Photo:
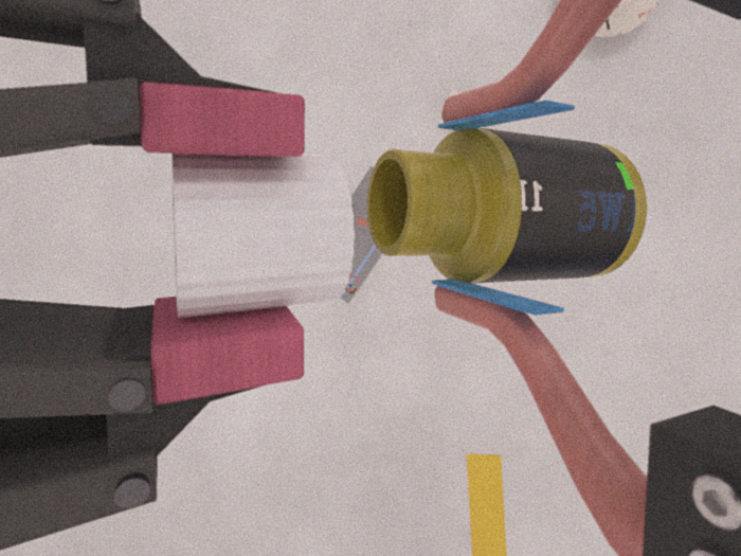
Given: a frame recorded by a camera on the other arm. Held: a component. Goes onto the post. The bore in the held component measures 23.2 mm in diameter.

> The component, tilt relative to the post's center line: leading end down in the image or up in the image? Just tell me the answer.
up

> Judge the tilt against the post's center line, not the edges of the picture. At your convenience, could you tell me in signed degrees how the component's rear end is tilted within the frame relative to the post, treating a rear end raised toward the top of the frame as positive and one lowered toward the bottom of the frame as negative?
-3°

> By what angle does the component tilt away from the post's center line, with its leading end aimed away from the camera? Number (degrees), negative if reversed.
-1

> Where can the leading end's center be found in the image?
(328, 227)

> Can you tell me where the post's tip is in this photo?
(386, 202)

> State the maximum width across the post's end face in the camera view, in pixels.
103 px

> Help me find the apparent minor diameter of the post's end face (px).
44 px

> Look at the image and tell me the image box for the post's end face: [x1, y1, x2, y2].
[366, 150, 411, 254]

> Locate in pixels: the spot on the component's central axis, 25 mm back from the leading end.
(190, 233)

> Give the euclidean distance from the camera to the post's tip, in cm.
9.8 cm

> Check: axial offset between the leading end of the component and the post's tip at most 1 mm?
no

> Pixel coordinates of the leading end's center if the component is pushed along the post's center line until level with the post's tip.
(385, 228)
